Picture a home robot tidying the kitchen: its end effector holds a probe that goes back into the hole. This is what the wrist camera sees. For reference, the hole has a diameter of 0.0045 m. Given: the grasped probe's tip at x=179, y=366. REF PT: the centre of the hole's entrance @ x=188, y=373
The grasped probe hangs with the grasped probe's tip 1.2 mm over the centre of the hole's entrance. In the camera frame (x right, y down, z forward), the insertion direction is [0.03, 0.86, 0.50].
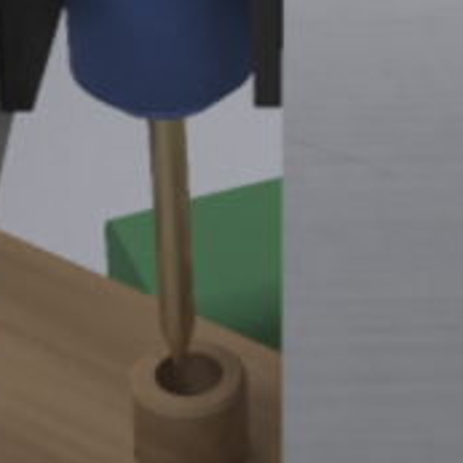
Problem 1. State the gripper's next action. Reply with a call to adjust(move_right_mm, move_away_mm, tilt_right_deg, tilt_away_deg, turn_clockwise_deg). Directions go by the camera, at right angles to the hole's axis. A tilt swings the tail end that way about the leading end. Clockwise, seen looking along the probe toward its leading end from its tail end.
adjust(0.6, 0.6, 0, 1, 0)
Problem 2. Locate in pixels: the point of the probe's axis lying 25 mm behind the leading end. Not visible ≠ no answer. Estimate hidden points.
x=162, y=45
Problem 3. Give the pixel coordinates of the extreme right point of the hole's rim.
x=223, y=371
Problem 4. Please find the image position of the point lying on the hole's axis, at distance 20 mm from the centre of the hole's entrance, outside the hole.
x=176, y=121
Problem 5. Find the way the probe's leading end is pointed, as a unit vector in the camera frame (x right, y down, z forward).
[0.03, 0.86, 0.51]
